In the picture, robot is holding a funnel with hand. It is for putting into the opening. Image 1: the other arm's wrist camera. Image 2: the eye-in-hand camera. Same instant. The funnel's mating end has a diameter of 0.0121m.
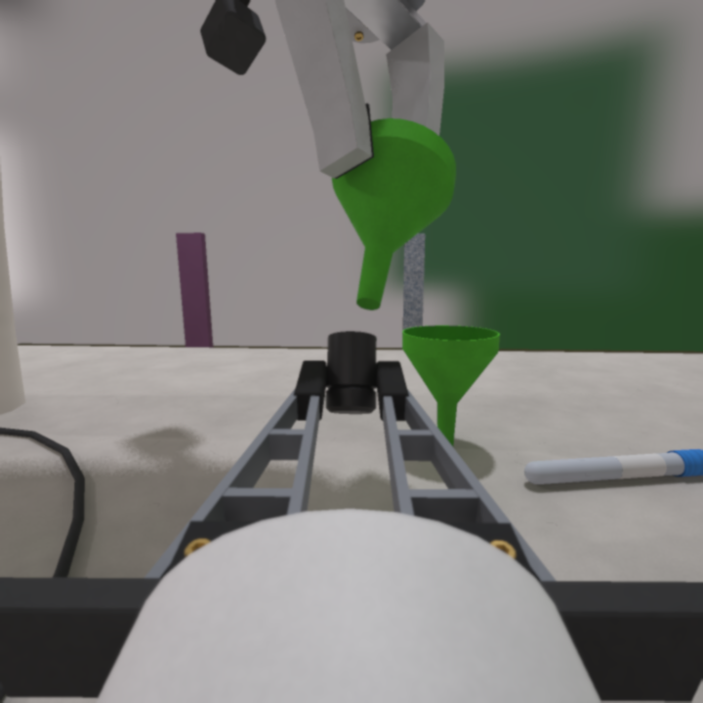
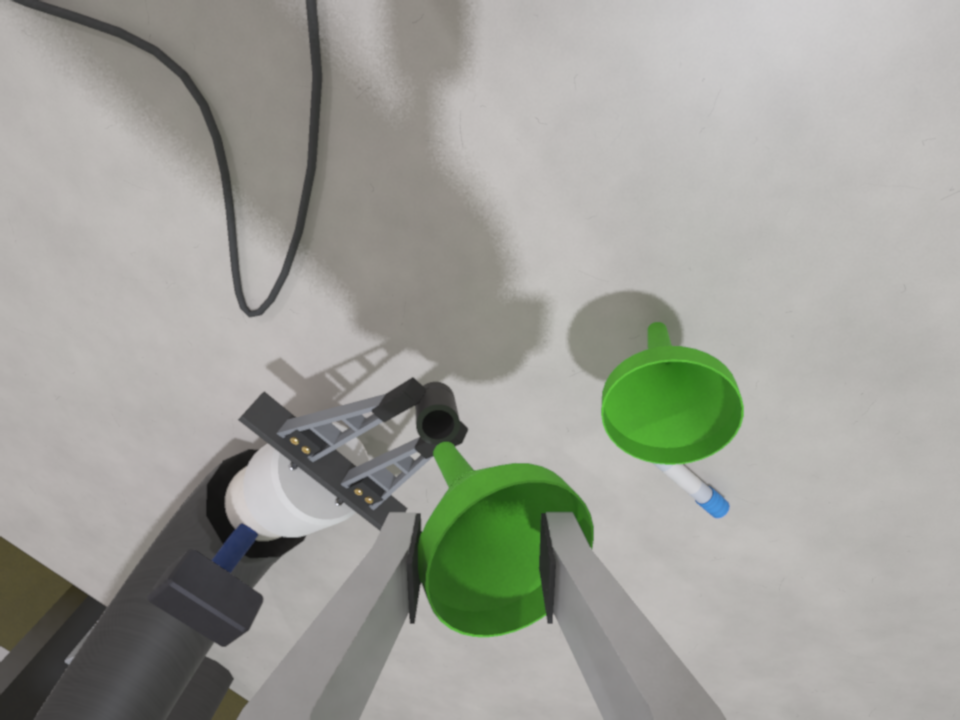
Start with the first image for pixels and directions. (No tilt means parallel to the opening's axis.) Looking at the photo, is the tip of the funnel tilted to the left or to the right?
To the left.
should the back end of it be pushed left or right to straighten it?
left
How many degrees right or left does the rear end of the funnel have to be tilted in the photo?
10° left.
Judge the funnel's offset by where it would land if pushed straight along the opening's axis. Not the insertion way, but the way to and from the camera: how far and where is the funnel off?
3.1 mm too close to the camera
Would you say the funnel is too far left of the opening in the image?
No
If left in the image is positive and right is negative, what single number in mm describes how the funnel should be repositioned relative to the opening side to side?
+6.1 mm
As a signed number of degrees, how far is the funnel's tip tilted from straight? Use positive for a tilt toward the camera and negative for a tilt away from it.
+10°
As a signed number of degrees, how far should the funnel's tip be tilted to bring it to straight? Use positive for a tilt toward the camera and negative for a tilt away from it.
-10°
